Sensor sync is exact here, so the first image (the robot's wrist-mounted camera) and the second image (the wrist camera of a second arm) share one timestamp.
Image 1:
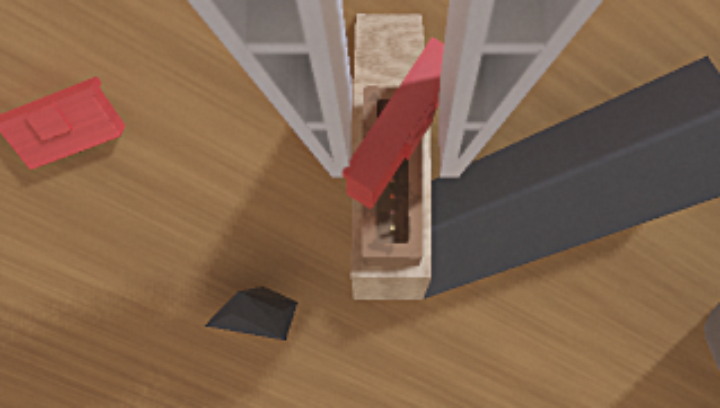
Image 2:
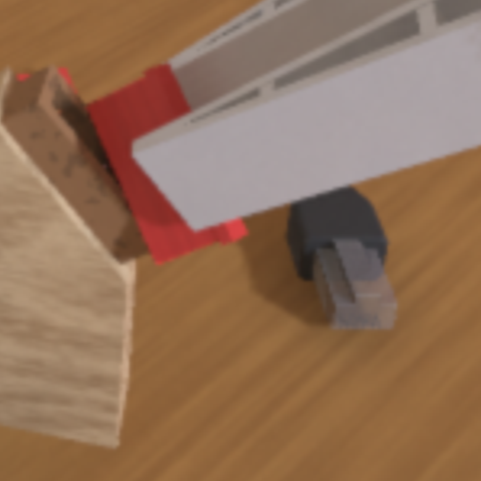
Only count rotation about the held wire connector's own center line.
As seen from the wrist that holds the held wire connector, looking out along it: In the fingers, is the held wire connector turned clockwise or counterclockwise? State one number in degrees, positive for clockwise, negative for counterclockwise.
32
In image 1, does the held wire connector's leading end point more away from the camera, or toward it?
away
